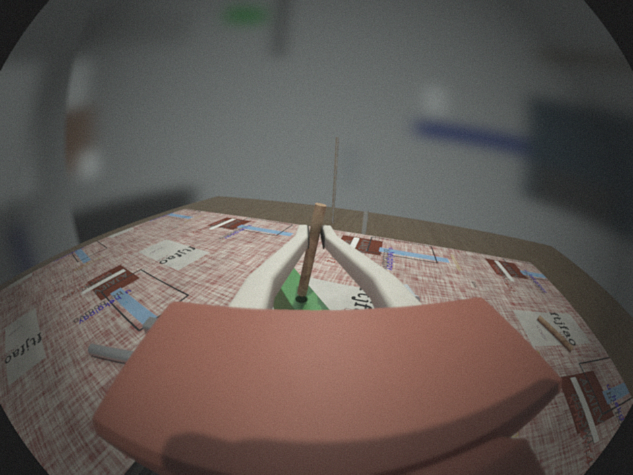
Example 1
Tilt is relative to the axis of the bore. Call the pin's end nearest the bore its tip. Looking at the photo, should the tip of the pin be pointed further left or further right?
It should be pointed further right.
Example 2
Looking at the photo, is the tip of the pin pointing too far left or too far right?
It's pointing too far left.
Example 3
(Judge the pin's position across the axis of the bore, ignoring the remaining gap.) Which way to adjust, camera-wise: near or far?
Near.
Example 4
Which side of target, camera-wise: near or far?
Far.
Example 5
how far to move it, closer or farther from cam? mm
closer, 3.6 mm
